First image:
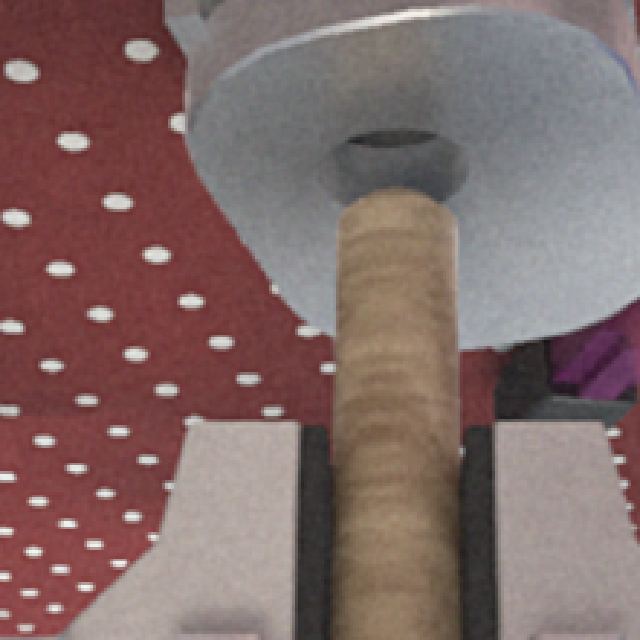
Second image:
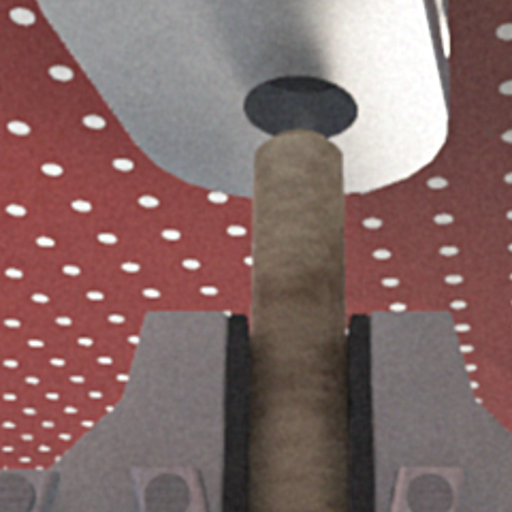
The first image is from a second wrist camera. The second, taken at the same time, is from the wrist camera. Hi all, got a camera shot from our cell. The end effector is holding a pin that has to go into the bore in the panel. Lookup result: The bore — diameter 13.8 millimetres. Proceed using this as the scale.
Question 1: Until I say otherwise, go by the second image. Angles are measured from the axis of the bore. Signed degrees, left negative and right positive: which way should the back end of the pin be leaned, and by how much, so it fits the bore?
-3°

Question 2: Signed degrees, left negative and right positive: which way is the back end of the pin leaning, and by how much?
+3°

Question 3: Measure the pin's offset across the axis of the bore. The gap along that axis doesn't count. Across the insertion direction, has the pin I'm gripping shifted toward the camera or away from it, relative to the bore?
It has shifted away from the camera.

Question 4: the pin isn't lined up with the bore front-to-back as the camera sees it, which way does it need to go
forward, toward the camera

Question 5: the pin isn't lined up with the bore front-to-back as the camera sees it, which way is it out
back, away from the camera
